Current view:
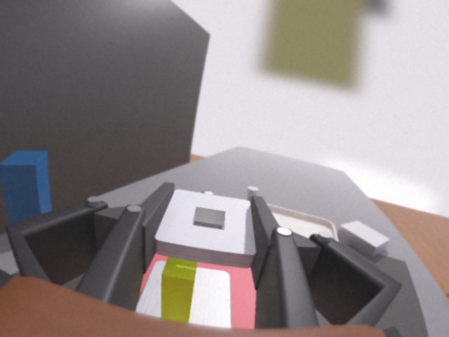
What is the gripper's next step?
Swing the gripped piece's rear end 10° to the far side, pivoting on its lower end. Move the gripped piece 9 mm left and 15 mm to the near side. Then slide it straight on.
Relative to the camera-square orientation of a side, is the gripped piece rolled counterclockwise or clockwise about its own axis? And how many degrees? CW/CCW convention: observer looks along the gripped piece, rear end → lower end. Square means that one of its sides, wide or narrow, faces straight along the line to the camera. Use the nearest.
0°
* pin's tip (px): (180, 267)
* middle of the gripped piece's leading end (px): (207, 232)
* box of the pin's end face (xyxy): [161, 255, 197, 280]
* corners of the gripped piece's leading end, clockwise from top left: (174, 202), (246, 213), (250, 269), (154, 254)
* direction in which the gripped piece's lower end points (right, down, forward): [-0.16, 0.90, 0.41]
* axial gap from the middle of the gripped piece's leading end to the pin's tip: 10 mm
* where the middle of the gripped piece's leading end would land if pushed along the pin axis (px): (204, 249)
